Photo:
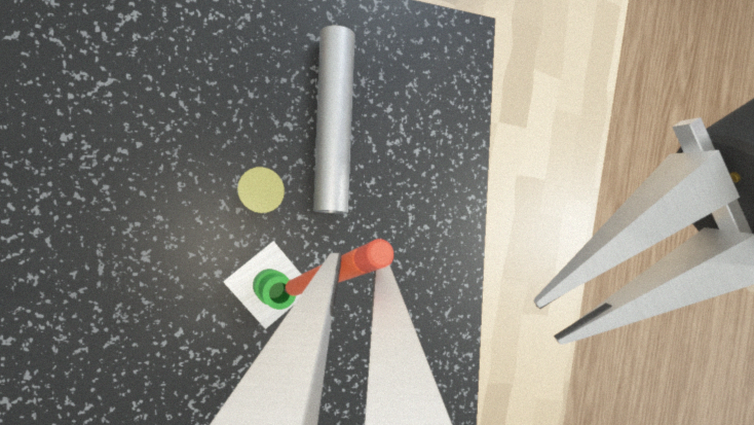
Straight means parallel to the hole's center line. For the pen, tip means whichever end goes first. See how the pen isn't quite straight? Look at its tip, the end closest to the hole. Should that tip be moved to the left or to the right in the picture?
Right
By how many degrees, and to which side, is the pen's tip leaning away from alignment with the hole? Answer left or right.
5 degrees, left
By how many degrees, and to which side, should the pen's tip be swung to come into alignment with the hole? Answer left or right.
5 degrees, right
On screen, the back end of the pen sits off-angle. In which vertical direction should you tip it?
Down
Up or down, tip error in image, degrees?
Down 10°
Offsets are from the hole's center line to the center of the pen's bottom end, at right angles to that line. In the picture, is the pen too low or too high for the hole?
It's too high in the picture.
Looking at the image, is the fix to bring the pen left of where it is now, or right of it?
The fix is to bring it left.
